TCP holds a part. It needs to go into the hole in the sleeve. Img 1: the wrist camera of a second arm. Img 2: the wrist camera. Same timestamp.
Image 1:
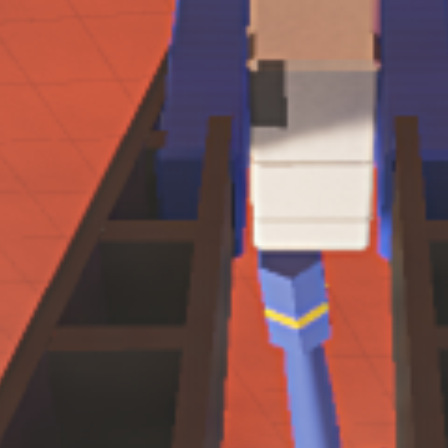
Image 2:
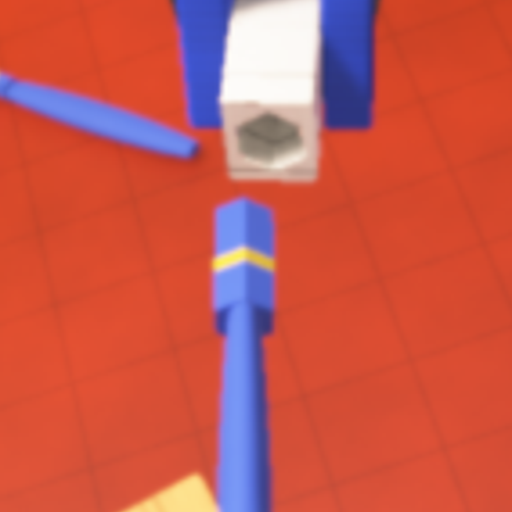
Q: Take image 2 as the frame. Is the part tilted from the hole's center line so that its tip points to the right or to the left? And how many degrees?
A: left, 4.3 degrees
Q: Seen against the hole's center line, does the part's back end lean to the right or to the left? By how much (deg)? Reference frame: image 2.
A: right, 4.3 degrees
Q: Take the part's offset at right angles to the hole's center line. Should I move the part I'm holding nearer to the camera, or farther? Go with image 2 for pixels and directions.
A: I should move it nearer.
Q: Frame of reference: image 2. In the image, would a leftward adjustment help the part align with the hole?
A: No
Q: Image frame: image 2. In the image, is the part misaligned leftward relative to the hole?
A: Yes
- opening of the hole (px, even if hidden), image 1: (312, 194)
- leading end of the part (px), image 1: (289, 249)
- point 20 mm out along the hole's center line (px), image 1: (311, 312)
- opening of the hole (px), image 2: (270, 141)
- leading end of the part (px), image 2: (244, 220)
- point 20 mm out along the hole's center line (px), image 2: (257, 281)
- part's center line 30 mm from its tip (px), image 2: (245, 454)
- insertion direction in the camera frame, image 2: [0.04, -0.87, 0.49]
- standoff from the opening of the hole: 10.5 mm
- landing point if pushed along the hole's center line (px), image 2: (251, 149)
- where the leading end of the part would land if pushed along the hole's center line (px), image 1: (288, 183)
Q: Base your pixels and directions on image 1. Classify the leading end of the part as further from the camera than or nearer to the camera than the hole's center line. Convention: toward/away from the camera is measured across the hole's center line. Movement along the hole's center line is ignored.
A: further
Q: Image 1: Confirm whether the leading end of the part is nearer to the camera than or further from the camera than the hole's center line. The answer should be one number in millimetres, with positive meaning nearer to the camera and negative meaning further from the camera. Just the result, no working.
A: -1.1
